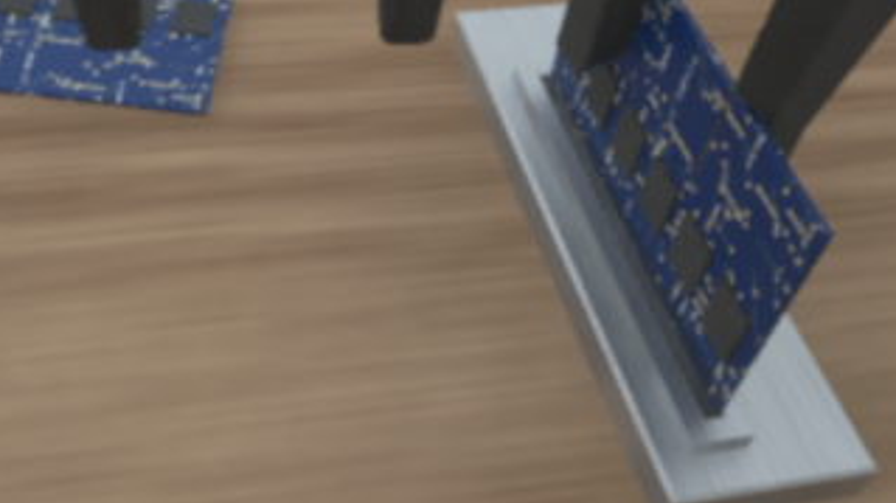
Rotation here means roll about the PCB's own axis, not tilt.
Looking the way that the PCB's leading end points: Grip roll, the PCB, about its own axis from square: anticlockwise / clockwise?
clockwise

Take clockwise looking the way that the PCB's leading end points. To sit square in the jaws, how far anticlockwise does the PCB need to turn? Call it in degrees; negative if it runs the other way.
20

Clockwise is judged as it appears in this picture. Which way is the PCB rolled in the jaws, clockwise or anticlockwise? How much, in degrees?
clockwise, 20 degrees
